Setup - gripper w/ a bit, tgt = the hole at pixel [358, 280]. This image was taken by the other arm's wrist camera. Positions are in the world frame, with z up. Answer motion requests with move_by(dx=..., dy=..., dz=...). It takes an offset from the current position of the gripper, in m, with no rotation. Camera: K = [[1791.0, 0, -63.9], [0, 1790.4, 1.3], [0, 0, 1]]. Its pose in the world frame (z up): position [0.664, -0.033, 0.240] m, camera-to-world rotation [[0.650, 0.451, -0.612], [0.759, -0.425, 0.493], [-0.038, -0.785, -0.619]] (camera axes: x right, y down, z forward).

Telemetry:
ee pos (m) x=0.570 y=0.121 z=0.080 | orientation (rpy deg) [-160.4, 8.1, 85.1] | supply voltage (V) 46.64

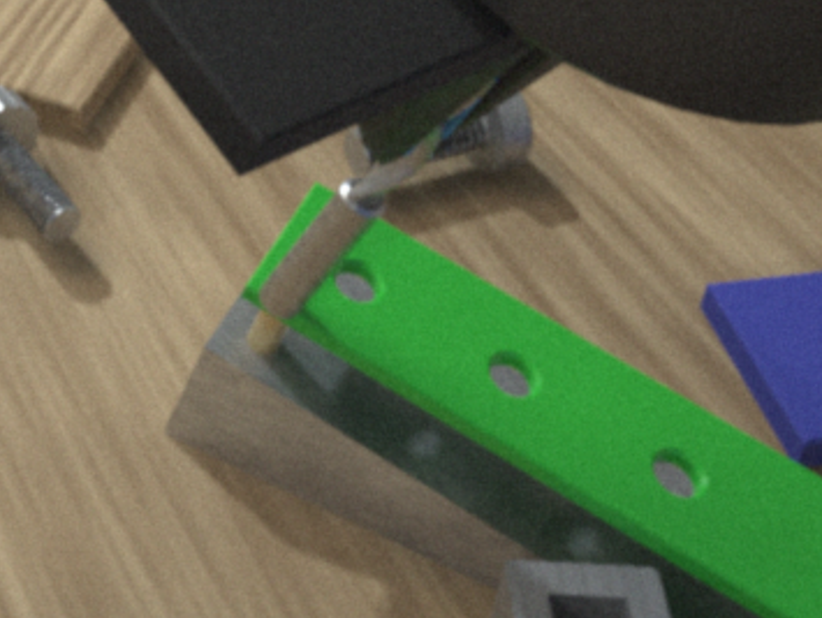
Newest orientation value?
[-160.4, 8.1, 85.1]

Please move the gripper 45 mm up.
move_by(dx=0.000, dy=0.000, dz=0.045)
